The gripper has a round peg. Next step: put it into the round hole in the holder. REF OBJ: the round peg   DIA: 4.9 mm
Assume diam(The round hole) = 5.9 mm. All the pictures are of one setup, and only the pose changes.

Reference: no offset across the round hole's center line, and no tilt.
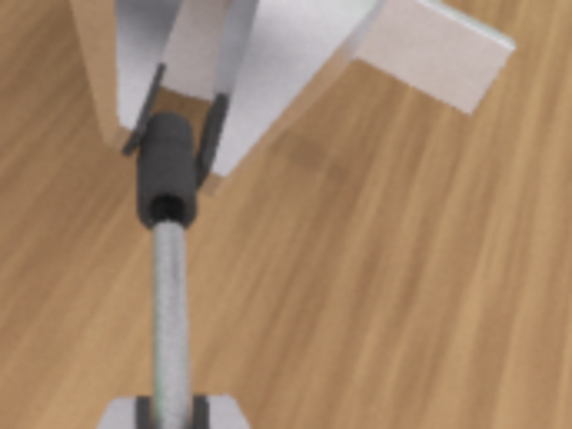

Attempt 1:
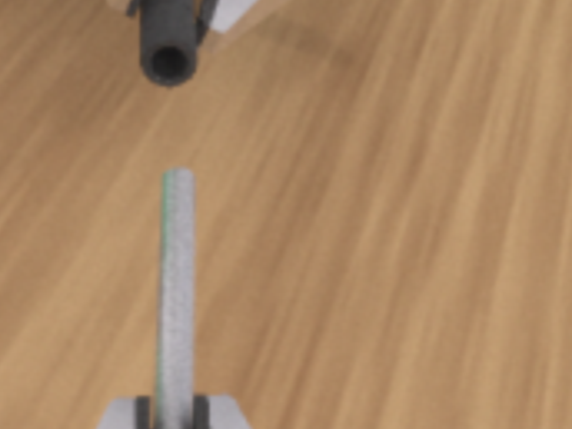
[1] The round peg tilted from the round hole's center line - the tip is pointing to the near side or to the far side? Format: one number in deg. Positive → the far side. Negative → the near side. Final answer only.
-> -13

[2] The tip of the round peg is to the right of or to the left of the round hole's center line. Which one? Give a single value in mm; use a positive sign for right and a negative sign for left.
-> 0.8
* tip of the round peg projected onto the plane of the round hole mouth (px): (174, 80)
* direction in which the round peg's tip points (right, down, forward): [0.02, -0.65, 0.76]

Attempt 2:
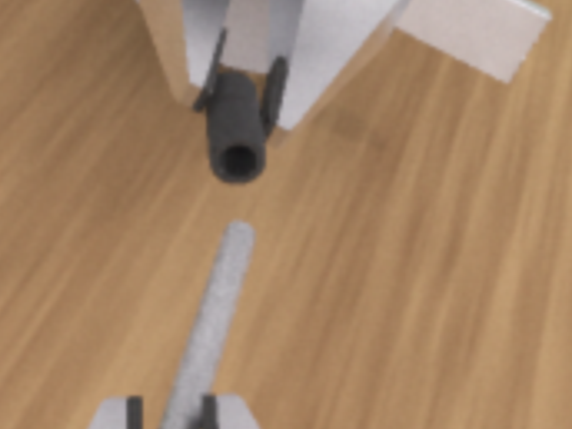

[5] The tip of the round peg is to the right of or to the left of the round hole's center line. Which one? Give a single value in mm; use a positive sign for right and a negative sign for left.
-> -0.9
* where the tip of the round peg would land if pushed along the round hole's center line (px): (232, 158)
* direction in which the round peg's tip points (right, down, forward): [0.22, -0.43, 0.87]
